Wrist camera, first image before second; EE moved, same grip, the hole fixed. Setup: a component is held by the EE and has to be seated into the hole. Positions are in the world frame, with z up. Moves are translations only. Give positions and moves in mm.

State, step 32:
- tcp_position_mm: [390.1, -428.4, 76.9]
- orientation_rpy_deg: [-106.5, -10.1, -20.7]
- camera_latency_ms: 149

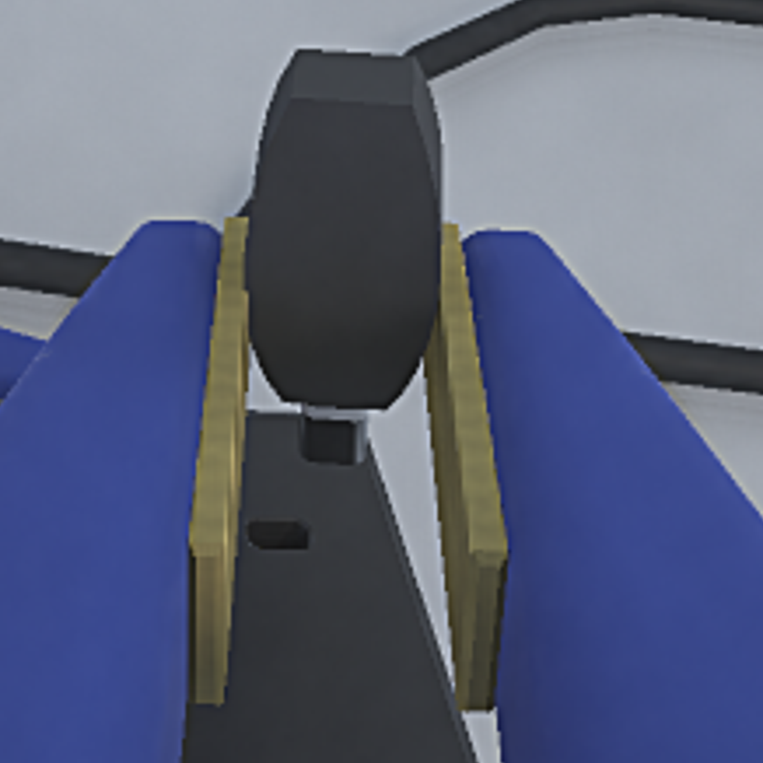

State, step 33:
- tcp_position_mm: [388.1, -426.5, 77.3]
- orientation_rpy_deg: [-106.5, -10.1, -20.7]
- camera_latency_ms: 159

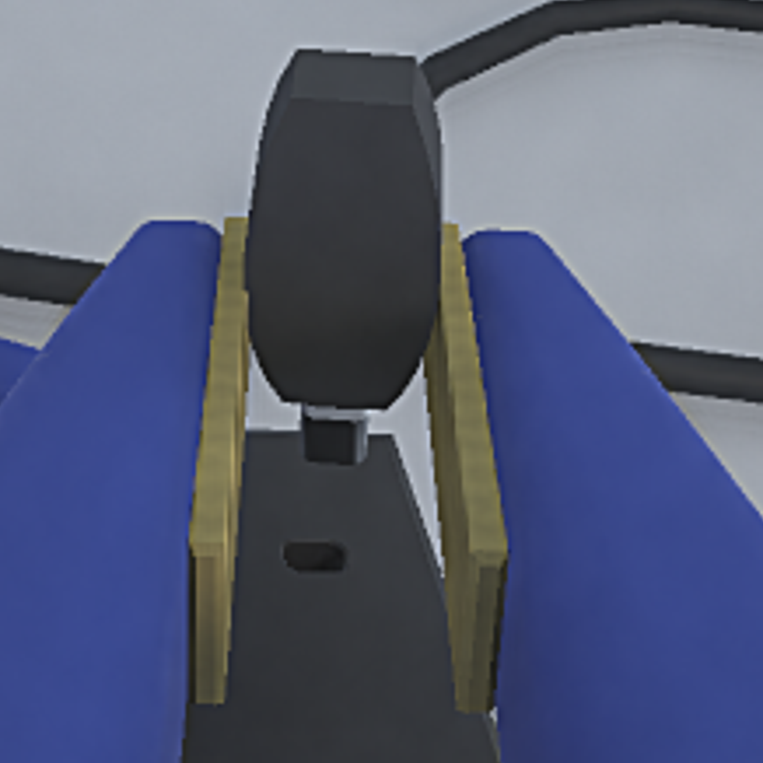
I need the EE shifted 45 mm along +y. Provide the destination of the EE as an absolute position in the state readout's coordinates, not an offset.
[388.1, -381.5, 77.3]

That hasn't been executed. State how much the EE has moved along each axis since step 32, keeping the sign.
[-2.0, 1.9, 0.4]

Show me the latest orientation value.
[-106.5, -10.1, -20.7]

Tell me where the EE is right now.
[388.1, -426.5, 77.3]
